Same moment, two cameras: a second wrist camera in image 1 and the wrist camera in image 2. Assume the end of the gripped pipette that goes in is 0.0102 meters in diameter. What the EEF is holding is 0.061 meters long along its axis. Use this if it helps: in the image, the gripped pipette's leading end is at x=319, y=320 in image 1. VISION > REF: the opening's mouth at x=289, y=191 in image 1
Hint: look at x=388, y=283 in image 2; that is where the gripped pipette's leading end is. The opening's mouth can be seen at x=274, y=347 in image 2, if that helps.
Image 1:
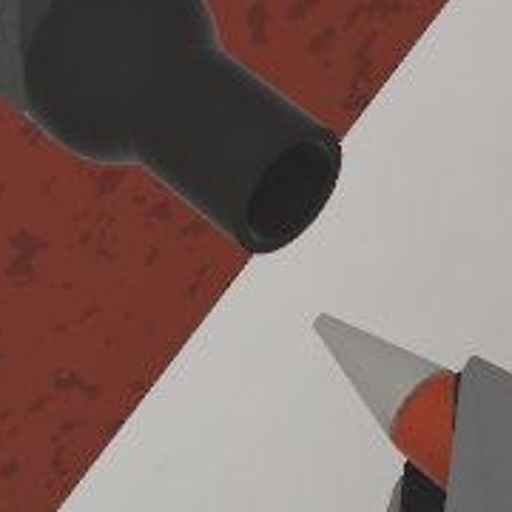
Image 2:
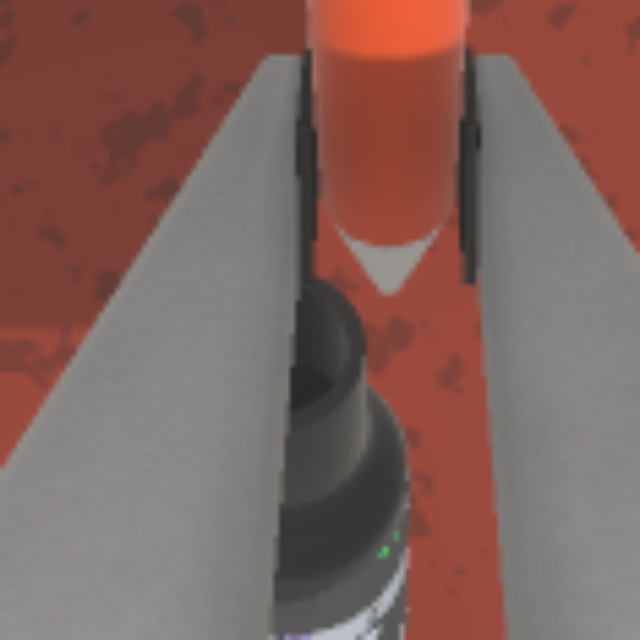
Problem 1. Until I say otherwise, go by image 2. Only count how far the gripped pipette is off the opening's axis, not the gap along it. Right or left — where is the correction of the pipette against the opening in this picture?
Left

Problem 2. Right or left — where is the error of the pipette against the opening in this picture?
Right

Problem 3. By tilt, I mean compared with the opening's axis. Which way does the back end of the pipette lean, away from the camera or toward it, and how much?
Toward the camera, 2.6 degrees.

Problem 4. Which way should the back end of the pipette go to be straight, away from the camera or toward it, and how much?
Away from the camera, 2.6 degrees.

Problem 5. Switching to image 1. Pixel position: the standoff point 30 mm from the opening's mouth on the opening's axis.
x=486, y=345

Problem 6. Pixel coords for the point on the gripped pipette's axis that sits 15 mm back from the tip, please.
x=412, y=398

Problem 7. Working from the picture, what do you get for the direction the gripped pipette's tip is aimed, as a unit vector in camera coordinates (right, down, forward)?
[-0.70, -0.61, 0.36]

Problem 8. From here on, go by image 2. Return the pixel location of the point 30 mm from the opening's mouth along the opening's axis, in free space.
x=255, y=176

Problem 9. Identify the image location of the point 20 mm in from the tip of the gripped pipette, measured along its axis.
x=388, y=172

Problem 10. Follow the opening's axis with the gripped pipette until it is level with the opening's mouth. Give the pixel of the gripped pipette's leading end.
x=388, y=338

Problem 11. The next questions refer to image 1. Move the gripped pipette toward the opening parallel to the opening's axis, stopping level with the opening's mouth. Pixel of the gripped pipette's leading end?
x=256, y=269
